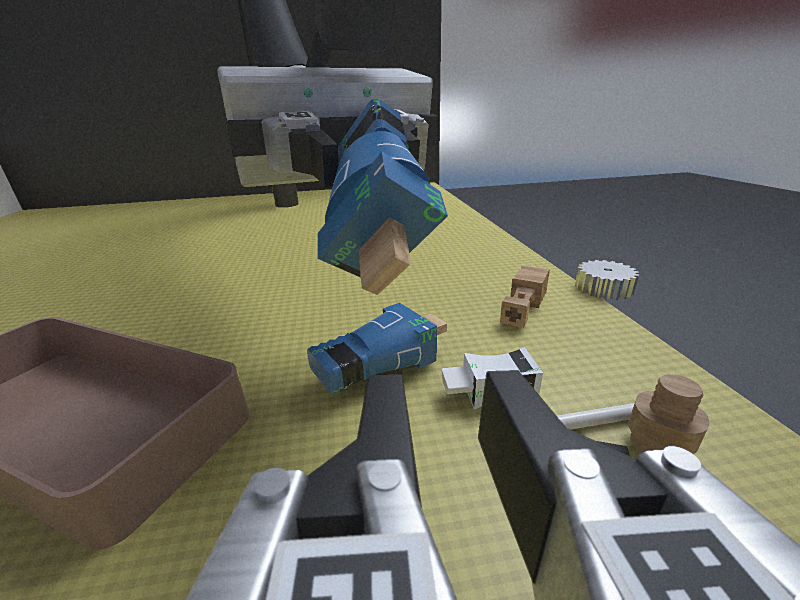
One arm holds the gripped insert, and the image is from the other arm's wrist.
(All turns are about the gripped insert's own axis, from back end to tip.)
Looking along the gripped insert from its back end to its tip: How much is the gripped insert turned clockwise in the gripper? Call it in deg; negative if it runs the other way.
-31
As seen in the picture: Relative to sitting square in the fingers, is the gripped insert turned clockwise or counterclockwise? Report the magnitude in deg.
clockwise, 31°
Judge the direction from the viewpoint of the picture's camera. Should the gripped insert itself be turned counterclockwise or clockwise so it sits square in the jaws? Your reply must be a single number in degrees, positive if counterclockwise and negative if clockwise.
31
